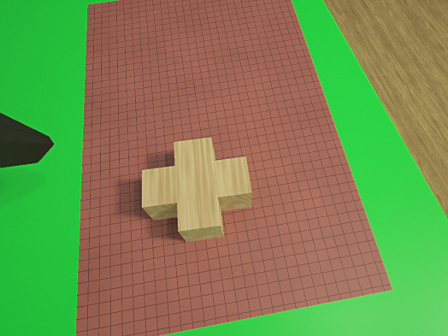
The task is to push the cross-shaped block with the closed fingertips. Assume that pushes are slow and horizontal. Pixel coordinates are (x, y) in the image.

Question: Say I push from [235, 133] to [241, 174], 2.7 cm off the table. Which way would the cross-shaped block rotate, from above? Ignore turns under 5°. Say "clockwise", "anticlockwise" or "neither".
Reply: clockwise
